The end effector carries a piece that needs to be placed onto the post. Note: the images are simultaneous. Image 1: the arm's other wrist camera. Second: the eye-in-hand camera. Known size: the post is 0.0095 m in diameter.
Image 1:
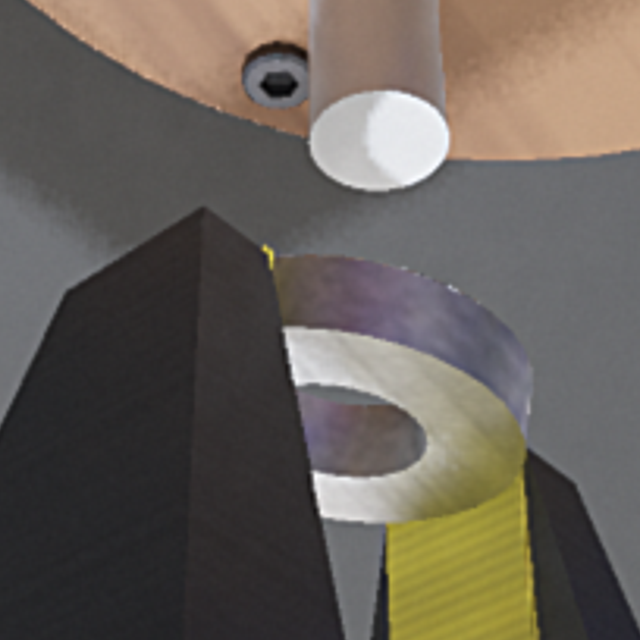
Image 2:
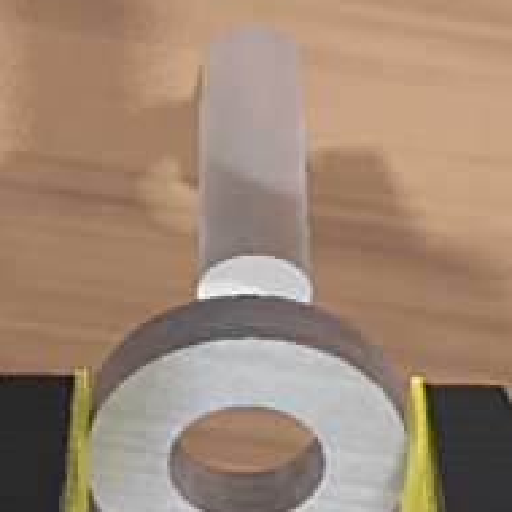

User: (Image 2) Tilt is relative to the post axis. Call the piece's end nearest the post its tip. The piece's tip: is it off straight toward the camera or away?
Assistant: Away, by 11°.
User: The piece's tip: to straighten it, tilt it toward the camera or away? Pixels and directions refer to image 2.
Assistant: Toward, by 11°.
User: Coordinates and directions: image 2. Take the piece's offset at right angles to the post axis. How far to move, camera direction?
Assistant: 4.2 mm away from the camera.
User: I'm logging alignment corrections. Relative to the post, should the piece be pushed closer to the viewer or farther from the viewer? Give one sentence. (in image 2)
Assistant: It should be pushed farther from the viewer.
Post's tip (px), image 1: (379,141)
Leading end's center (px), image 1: (347,358)
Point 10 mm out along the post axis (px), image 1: (383,250)
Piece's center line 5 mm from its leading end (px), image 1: (336,426)
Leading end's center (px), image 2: (244,415)
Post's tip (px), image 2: (254,294)
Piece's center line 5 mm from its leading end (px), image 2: (246,461)
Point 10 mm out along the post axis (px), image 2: (256,387)
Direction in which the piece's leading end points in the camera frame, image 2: [0.03, -0.56, 0.83]
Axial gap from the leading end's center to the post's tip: 16.1 mm
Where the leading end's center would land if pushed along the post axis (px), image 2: (243,259)
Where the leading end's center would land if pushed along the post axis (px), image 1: (343,178)
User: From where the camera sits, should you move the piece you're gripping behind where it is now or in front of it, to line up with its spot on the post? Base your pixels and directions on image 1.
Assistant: In front
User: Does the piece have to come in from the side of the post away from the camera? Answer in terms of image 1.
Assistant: Yes
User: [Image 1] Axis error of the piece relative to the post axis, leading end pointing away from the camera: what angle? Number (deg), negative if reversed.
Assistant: -7
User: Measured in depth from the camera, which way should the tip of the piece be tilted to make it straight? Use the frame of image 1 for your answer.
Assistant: Away from the camera
